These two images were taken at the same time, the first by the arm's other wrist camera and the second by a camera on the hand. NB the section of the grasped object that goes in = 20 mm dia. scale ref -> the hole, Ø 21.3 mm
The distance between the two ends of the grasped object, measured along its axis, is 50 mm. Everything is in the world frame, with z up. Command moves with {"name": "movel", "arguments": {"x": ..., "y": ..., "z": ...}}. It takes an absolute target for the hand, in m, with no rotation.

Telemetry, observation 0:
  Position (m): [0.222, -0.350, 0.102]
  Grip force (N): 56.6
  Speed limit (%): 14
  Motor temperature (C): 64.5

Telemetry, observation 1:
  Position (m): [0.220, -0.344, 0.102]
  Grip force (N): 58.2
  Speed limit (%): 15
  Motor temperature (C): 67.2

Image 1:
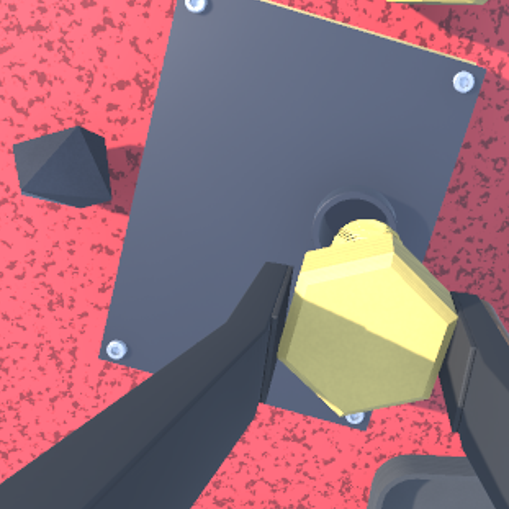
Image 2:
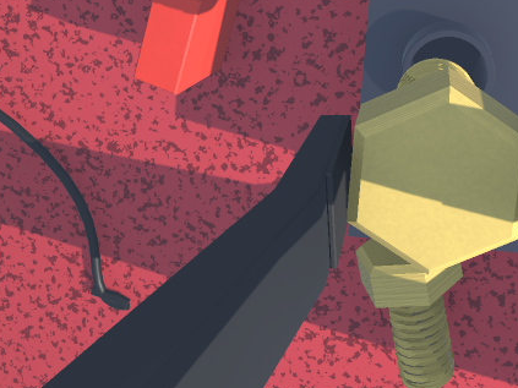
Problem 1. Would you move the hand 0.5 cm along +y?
{"name": "movel", "arguments": {"x": 0.220, "y": -0.339, "z": 0.102}}

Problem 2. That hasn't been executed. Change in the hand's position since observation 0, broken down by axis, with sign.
[-0.002, 0.006, 0.000]
